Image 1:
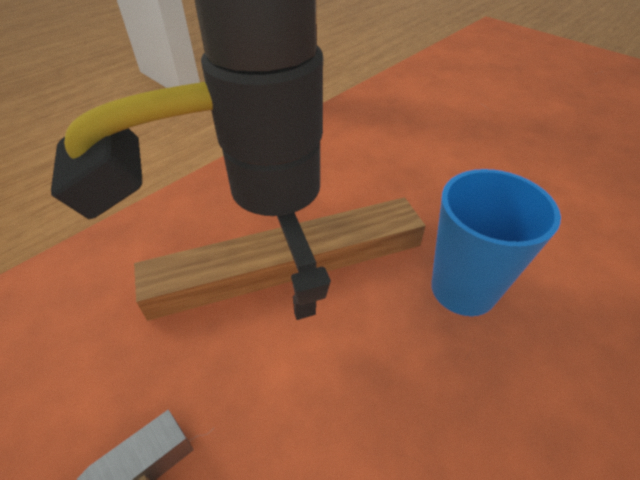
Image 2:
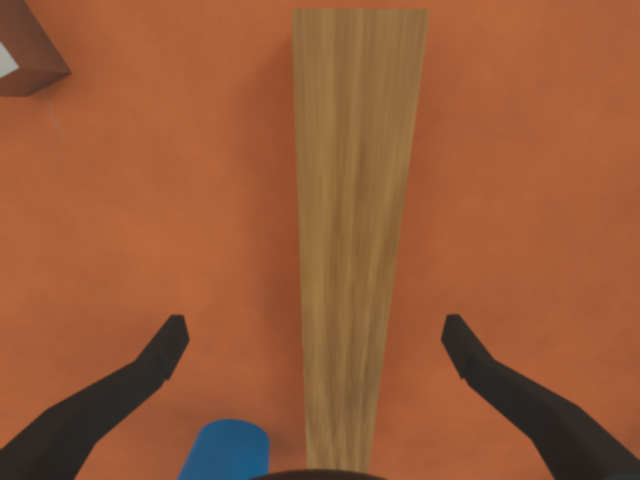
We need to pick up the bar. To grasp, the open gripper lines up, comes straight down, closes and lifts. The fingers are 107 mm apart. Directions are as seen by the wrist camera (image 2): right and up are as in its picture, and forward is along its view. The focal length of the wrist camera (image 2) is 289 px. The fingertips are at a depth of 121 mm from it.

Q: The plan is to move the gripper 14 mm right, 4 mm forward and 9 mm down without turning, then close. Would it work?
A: No.

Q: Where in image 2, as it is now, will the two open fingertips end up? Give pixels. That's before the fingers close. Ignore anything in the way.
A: (223, 346) and (471, 345)

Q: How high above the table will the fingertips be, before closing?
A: 29 mm
